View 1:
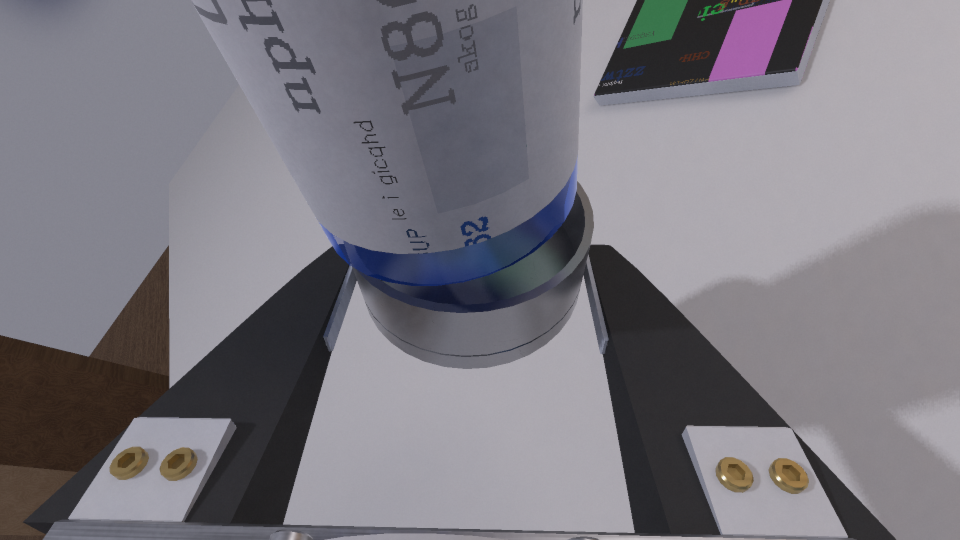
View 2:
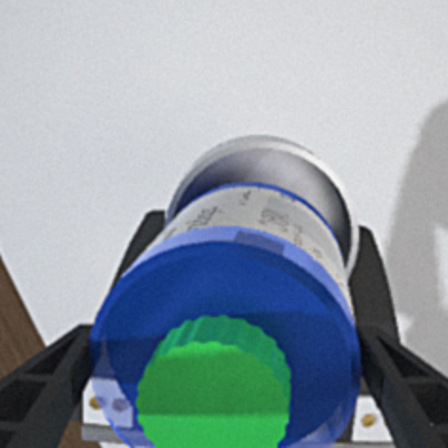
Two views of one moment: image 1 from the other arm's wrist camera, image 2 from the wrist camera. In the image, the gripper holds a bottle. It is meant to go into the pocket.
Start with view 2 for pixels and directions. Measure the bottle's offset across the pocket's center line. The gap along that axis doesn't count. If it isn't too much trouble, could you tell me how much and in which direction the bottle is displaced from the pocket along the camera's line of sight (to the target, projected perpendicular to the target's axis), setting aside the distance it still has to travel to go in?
6.0 mm away from the camera
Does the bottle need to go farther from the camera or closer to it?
Closer to the camera, by 6.0 mm.
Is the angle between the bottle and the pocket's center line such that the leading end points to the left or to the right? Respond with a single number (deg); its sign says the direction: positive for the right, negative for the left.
7
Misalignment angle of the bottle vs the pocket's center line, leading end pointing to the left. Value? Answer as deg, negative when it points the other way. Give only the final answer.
-7
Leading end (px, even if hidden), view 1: [449, 193]
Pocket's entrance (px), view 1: [468, 211]
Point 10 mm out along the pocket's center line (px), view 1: [466, 178]
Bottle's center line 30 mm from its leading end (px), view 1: [415, 54]
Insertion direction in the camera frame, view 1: [0.02, 0.65, 0.76]
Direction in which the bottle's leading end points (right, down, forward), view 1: [0.14, 0.64, 0.76]
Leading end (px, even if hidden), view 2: [251, 271]
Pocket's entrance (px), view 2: [261, 239]
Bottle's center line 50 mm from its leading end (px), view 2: [232, 338]
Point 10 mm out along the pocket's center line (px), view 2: [263, 248]
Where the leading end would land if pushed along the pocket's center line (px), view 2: [249, 260]
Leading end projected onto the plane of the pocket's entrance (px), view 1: [453, 231]
